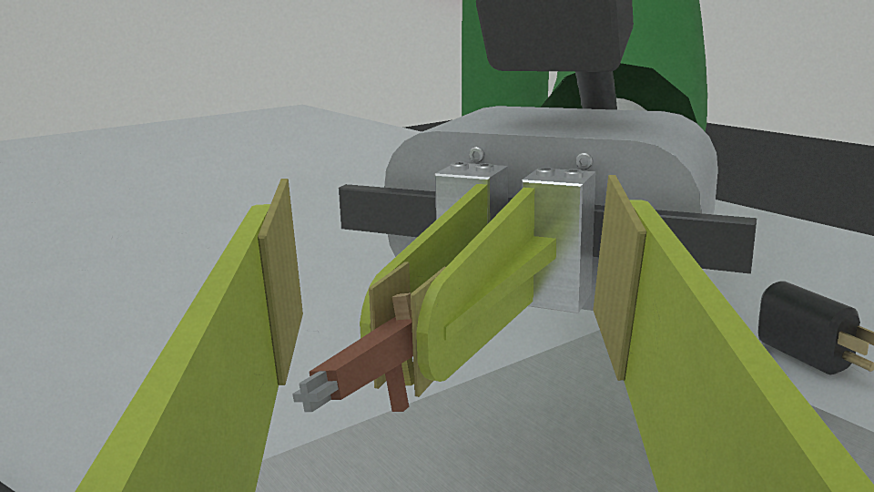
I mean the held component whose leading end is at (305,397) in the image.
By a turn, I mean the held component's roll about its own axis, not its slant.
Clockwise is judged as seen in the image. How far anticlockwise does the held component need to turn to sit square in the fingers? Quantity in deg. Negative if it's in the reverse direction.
-13
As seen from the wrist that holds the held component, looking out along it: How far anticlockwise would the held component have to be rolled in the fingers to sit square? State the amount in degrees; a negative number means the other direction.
13
